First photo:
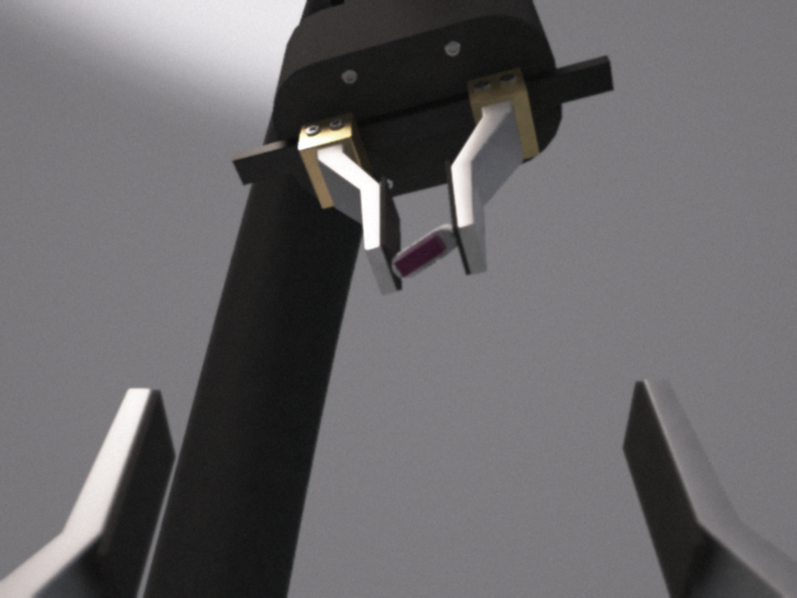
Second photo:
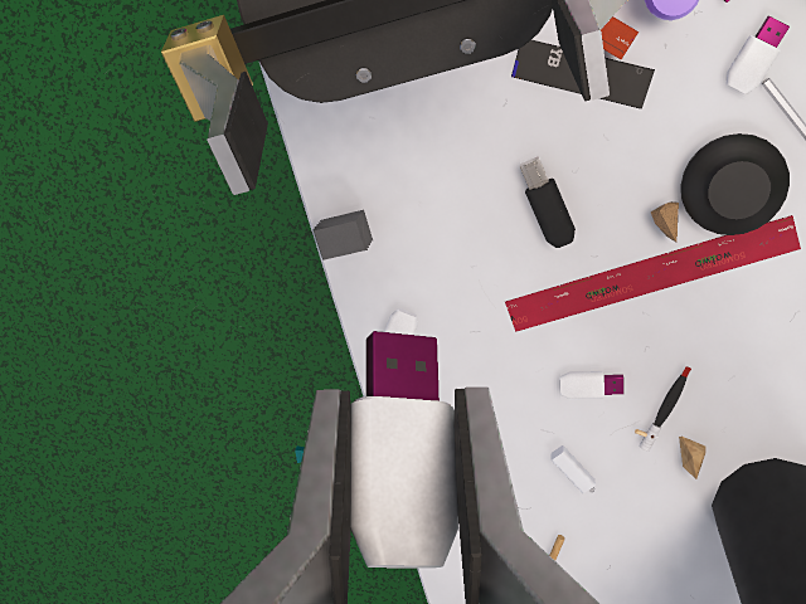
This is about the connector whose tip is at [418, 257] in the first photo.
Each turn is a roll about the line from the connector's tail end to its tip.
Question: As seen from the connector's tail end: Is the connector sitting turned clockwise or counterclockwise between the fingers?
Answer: clockwise
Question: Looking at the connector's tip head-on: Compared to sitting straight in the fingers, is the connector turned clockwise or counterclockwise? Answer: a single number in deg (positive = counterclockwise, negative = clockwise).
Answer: 20
